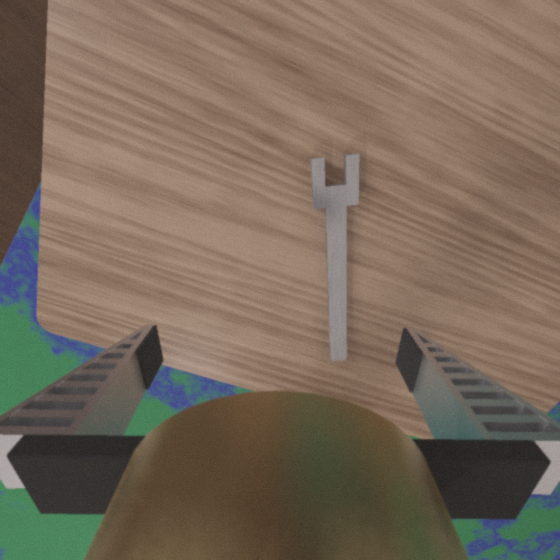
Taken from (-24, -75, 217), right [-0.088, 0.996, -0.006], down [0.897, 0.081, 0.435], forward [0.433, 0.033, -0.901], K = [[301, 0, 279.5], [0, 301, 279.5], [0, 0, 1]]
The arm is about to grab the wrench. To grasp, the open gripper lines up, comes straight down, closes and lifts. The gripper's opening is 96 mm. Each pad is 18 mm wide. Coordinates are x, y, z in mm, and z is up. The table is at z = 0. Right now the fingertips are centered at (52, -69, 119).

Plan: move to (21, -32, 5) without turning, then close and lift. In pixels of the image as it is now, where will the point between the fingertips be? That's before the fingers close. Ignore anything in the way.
(337, 211)

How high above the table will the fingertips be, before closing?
5 mm

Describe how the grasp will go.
It's held firmly, and lifts cleanly.

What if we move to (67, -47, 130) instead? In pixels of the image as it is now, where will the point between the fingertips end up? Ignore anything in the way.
(331, 395)

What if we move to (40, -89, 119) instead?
(230, 314)
